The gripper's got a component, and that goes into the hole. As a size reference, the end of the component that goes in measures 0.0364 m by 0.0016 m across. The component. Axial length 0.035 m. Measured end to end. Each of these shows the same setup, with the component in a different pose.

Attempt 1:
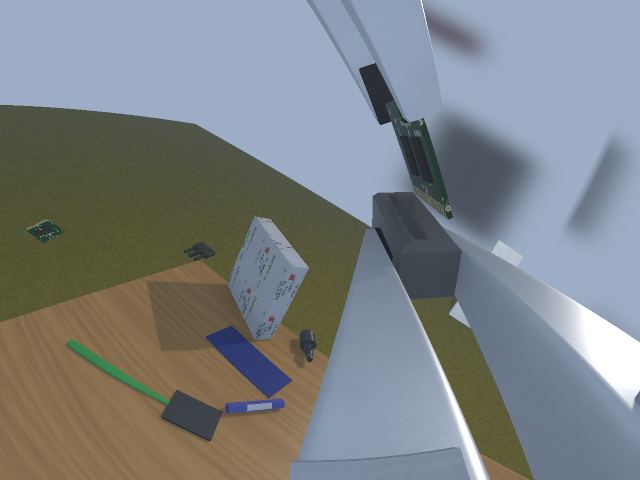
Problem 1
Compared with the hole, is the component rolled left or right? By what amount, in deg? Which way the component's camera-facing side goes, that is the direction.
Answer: 0°

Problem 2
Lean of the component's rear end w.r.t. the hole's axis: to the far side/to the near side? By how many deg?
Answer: 1° to the far side

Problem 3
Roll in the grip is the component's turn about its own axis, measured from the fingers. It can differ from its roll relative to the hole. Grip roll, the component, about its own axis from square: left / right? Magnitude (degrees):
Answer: 0°

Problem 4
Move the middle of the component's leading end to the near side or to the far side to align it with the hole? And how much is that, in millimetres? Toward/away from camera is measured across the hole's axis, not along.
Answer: 3 mm to the near side
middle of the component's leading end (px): (431, 204)
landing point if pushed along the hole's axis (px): (430, 211)

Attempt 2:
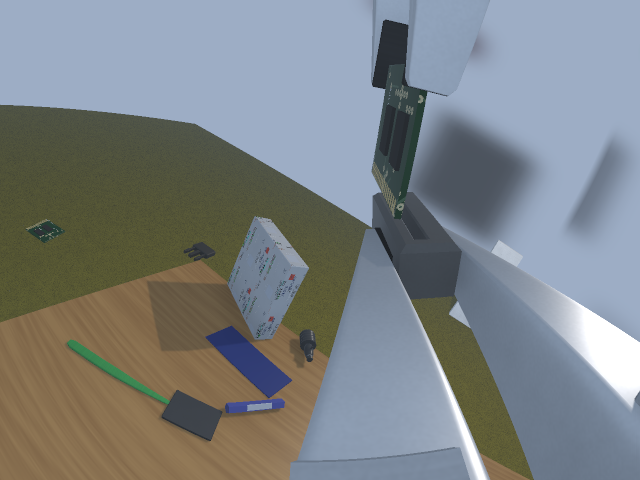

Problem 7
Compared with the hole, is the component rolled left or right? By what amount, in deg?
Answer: 0°

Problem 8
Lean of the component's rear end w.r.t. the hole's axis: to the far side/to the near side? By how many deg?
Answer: 1° to the near side

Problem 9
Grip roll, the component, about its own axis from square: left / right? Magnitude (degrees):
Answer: 0°

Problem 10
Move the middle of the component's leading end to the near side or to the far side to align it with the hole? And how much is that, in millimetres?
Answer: 12 mm to the far side
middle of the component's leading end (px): (383, 191)
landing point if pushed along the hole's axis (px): (382, 226)

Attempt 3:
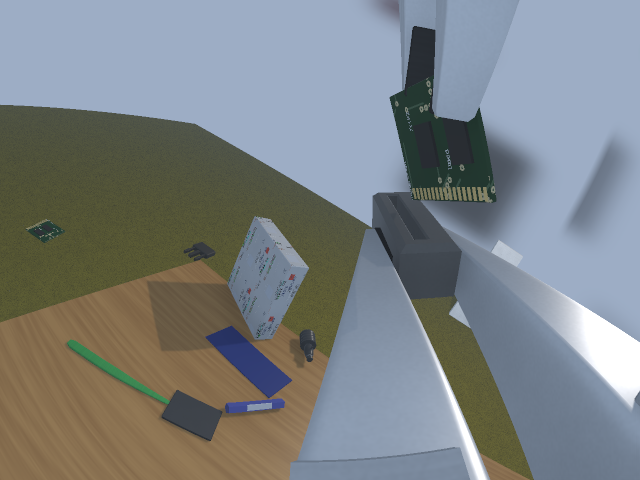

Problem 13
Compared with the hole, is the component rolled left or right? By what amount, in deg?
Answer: 20° right

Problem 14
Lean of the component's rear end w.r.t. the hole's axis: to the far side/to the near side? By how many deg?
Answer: 10° to the far side

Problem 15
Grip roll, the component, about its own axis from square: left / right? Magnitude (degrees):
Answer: 23° right

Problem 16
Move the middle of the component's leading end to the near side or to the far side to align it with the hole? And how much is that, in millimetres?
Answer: 7 mm to the far side
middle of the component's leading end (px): (448, 200)
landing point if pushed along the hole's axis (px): (445, 225)

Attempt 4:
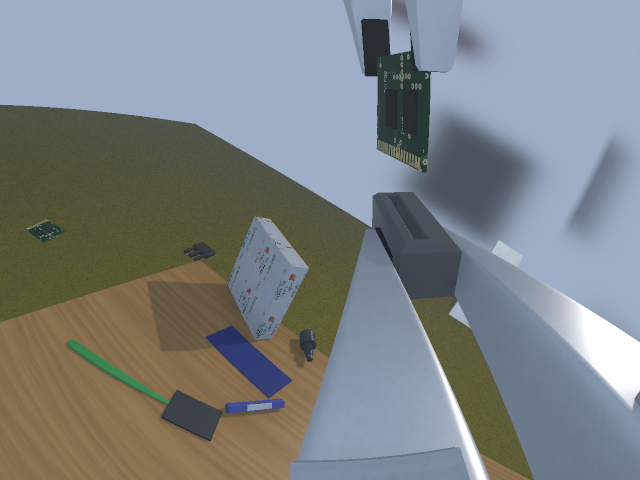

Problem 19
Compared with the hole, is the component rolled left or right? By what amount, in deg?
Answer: 11° right

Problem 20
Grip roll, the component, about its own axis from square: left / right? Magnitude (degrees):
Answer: 0°

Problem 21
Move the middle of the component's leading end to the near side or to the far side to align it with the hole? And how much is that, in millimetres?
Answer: 10 mm to the near side
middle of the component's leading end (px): (398, 159)
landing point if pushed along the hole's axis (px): (396, 202)

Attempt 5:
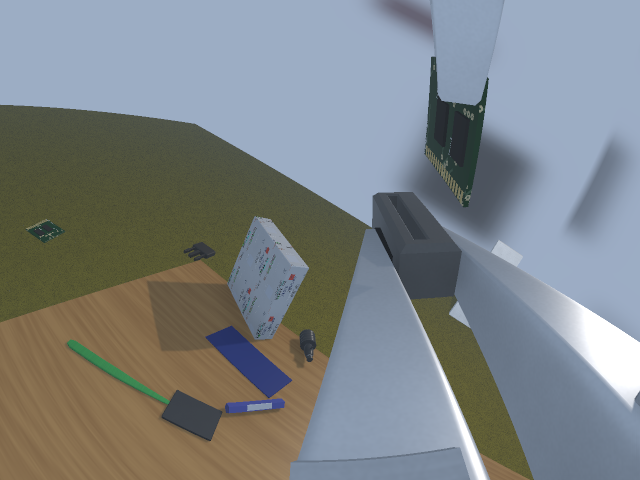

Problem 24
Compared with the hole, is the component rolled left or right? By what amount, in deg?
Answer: 1° right

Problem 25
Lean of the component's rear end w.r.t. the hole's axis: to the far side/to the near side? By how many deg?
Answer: 11° to the near side

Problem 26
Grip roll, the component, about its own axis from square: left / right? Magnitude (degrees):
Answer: 19° right
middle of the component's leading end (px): (443, 176)
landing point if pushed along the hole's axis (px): (440, 212)

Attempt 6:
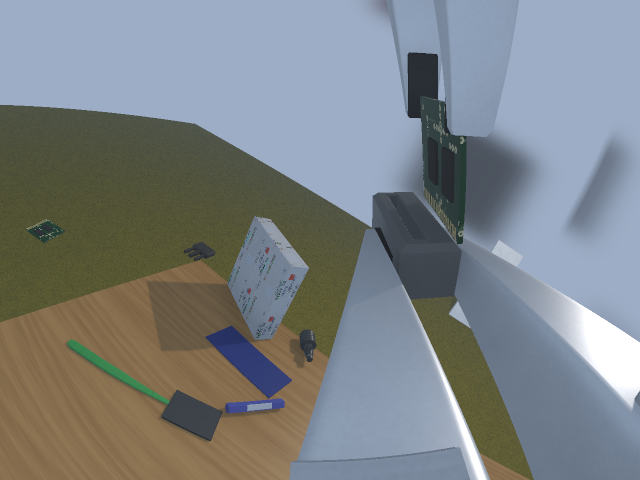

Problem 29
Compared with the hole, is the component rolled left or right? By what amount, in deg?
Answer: 2° left

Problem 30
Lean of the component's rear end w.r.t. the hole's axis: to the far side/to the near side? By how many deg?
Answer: 3° to the near side

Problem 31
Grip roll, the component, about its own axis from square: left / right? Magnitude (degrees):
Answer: 0°

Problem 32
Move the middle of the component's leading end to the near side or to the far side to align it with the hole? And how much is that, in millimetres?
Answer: 2 mm to the far side
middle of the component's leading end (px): (440, 216)
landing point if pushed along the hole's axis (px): (440, 218)

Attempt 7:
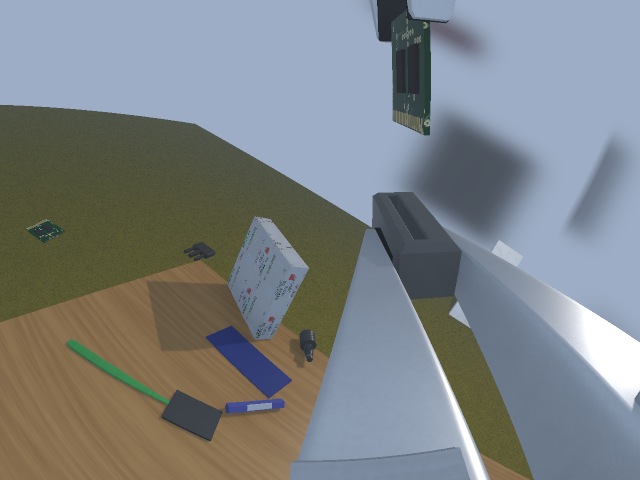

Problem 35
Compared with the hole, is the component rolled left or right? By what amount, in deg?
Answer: 0°

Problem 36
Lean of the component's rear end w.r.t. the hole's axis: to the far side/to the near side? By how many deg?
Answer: 0°

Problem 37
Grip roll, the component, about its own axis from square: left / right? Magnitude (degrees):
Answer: 0°

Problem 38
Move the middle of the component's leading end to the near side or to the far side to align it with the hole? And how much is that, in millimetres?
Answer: 0 mm
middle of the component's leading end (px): (408, 127)
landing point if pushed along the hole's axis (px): (404, 212)

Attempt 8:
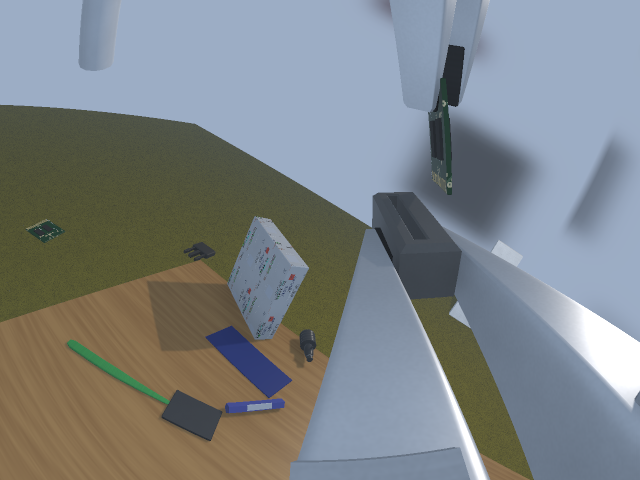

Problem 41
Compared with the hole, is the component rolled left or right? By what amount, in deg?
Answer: 11° left

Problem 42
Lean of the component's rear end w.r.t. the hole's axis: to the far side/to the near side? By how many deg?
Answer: 7° to the far side

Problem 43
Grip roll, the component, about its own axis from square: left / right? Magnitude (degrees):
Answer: 32° right

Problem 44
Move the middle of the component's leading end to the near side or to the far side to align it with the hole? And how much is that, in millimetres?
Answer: 16 mm to the near side
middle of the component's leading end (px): (440, 186)
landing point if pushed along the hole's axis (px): (439, 200)
